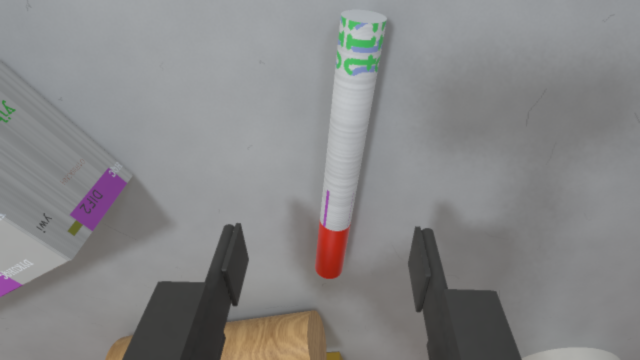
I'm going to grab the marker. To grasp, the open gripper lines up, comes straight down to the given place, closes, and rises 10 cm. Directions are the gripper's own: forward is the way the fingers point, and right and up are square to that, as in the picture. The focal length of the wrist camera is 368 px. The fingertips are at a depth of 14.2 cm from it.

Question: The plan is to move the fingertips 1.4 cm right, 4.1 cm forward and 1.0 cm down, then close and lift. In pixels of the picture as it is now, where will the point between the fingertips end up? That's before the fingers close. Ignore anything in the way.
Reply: (358, 193)

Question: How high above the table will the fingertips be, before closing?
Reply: 0.8 cm

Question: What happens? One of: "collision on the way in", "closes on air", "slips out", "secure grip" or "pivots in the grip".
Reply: secure grip
